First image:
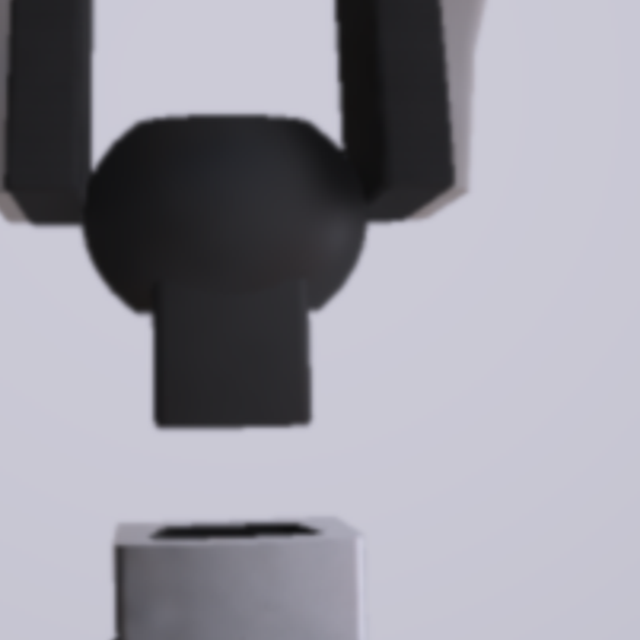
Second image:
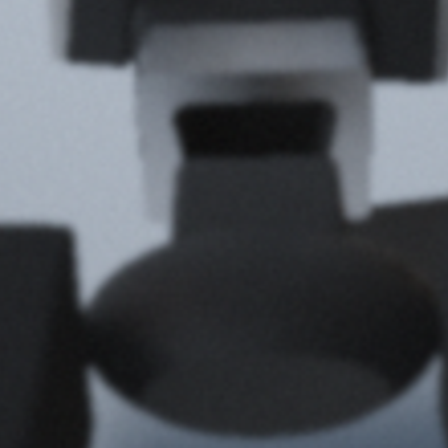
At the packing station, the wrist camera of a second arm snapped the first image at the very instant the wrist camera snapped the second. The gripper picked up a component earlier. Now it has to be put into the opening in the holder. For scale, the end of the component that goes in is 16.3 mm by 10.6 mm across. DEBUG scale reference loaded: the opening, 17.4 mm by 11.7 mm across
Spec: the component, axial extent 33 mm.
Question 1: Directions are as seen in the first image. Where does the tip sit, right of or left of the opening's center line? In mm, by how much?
0.0 mm
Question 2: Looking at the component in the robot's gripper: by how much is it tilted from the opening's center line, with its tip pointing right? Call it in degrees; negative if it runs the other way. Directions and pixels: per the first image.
0
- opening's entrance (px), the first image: [233, 530]
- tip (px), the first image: [230, 427]
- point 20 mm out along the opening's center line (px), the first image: [228, 346]
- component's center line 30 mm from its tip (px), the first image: [224, 152]
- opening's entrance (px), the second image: [256, 149]
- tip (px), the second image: [257, 200]
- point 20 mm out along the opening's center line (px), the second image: [259, 244]
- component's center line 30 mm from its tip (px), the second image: [265, 375]
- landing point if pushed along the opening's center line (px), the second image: [256, 149]
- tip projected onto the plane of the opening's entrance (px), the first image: [233, 530]
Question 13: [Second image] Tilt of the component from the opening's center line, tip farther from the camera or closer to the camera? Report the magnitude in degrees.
0°
